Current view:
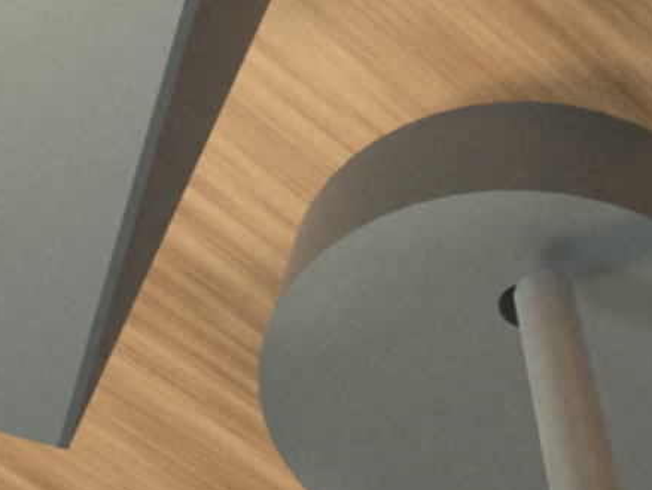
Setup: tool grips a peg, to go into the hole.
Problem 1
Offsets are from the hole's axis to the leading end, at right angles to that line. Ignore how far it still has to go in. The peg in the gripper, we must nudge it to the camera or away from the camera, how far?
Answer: Away from the camera, 6 mm.

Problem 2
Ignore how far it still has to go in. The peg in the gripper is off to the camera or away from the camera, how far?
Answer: To the camera, 6 mm.

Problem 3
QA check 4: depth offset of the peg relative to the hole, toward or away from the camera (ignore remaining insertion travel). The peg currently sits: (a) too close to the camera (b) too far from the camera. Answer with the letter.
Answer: a

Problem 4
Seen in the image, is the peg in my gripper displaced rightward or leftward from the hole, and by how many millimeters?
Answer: Rightward, 2 mm

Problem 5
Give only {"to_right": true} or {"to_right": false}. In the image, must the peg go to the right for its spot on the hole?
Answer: {"to_right": false}

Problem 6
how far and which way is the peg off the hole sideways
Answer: 2 mm right

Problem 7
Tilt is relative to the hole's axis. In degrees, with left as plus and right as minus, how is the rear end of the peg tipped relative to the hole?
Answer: -10°

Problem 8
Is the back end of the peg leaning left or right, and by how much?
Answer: Right, 10°

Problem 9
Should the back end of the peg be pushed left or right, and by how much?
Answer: Left, 10°
